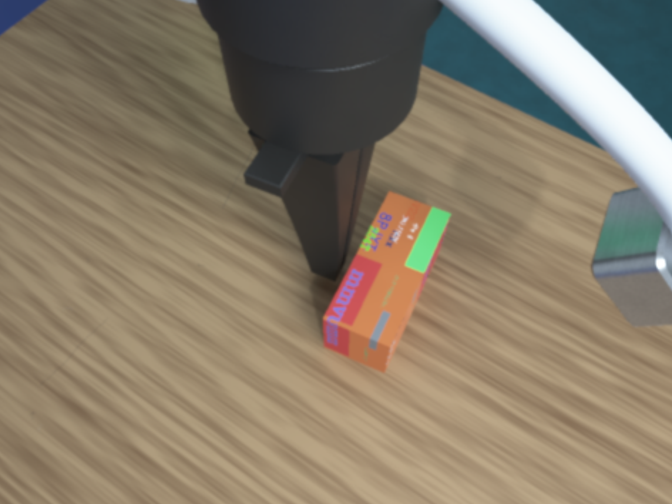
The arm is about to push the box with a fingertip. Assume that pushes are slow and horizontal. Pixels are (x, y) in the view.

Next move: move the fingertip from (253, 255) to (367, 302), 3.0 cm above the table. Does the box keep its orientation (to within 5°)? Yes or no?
No
